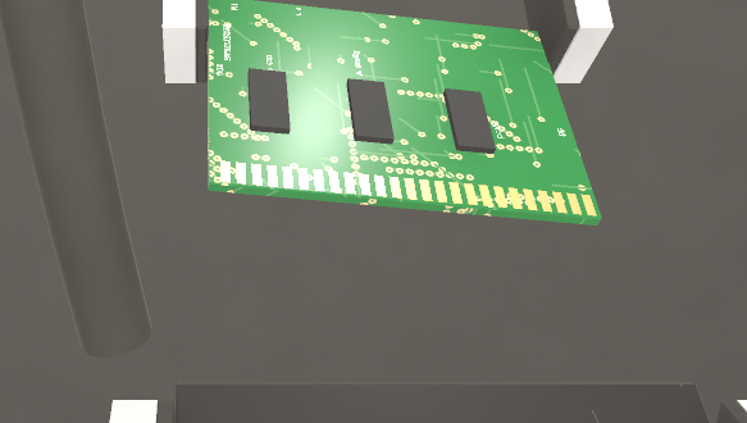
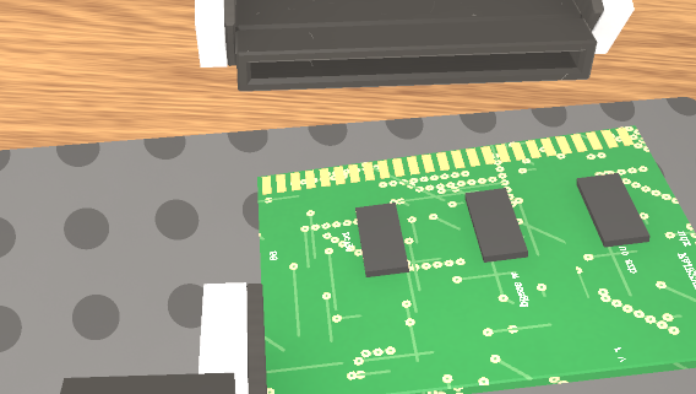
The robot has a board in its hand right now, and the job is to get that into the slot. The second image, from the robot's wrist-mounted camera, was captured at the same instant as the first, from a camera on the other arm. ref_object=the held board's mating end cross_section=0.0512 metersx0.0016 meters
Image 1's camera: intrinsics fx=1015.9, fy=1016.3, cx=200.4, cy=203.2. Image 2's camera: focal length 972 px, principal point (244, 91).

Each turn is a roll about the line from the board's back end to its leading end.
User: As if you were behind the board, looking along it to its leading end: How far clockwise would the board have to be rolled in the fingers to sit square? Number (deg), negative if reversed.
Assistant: +8
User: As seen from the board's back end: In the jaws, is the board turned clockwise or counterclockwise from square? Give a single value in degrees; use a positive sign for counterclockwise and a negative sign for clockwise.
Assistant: +8
